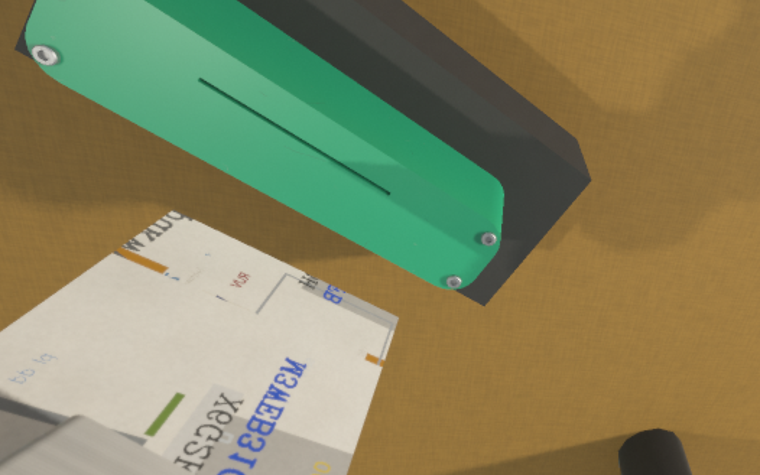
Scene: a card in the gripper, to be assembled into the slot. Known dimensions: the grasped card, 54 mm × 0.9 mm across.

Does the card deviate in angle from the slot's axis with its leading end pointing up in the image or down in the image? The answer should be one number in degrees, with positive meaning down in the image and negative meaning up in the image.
-1
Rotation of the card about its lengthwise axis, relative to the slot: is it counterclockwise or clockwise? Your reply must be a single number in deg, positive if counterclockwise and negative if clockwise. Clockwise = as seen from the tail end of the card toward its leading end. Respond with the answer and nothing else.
0
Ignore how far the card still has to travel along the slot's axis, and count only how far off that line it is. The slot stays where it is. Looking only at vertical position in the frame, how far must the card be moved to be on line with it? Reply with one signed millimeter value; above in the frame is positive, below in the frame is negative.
+22.3 mm
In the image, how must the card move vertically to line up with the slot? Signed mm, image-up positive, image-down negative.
+22.3 mm
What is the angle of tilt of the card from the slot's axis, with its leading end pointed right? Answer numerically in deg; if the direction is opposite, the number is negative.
0
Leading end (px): (296, 269)
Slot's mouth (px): (302, 141)
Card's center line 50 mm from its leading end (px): (178, 433)
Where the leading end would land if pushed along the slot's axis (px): (343, 210)
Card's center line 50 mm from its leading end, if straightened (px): (172, 428)
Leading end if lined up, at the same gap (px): (239, 187)
